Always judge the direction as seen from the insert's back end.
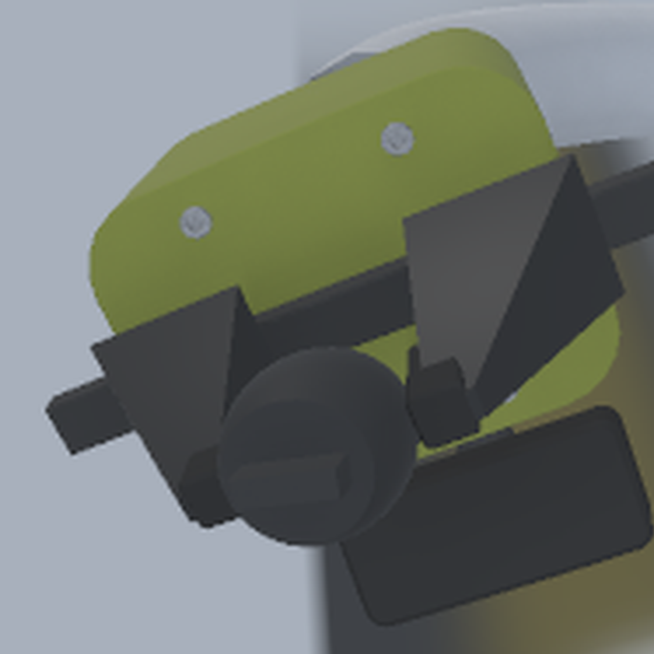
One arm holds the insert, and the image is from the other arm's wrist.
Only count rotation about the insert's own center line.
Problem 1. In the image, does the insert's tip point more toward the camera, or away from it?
Toward
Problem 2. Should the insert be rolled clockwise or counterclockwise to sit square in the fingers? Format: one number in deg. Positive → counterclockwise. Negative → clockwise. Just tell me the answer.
-12
